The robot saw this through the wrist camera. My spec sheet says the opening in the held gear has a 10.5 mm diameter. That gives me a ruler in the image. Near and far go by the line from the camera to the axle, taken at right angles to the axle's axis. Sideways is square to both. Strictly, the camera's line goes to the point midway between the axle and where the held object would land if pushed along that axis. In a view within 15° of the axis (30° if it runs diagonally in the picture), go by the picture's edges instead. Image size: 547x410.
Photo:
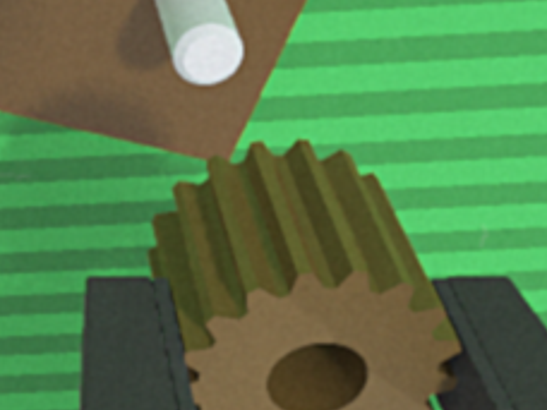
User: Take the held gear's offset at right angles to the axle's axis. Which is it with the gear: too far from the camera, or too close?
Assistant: Too far from the camera, 1 mm.
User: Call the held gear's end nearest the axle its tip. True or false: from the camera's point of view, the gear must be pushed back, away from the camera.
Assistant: False
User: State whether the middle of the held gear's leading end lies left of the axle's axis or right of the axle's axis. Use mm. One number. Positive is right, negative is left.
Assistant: 0
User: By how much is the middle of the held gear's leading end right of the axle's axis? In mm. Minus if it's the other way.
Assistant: 0
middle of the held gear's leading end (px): (268, 239)
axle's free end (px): (209, 58)
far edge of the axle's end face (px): (216, 79)
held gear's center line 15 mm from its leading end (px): (297, 323)
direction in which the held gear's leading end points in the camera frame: [0.00, -0.56, 0.83]
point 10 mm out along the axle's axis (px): (221, 93)
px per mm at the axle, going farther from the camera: 5.9
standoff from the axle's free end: 42 mm
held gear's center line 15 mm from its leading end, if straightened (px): (297, 323)
